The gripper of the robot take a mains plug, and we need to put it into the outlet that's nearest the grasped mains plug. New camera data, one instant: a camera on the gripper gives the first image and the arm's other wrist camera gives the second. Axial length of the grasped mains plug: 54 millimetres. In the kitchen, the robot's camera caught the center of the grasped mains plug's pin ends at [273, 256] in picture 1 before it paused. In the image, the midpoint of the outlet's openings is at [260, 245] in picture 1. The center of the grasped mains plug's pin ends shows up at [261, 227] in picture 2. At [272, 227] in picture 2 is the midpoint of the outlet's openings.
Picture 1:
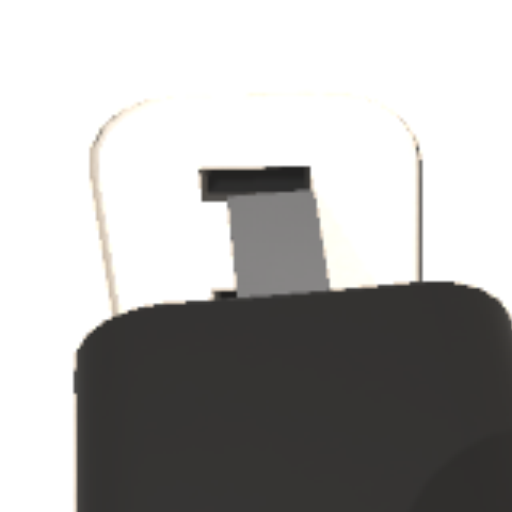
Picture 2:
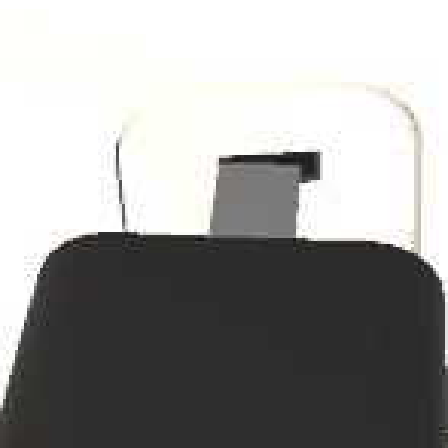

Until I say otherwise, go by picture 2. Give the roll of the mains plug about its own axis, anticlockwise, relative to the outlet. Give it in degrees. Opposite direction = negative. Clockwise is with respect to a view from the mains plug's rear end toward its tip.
-1
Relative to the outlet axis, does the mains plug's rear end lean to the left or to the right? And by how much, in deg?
Left, 6 deg
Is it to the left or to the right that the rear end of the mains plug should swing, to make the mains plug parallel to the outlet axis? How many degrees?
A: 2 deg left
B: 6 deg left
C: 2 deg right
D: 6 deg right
D
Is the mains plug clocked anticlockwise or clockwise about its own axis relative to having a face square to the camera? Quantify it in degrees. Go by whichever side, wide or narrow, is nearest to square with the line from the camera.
Anticlockwise, 5 deg
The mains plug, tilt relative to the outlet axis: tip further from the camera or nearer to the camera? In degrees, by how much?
Further, 2 deg
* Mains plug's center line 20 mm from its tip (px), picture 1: [299, 466]
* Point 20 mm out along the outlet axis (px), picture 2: [282, 412]
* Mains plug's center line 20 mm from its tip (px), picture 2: [240, 409]
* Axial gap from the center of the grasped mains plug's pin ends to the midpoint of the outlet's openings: 0.6 mm
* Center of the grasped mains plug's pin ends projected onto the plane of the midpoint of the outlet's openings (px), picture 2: [261, 222]
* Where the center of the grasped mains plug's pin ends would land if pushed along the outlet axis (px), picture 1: [273, 251]
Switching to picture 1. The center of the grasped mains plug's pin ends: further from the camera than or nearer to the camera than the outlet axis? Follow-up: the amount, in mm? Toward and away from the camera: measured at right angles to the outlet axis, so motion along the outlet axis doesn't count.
Further, 0.6 mm
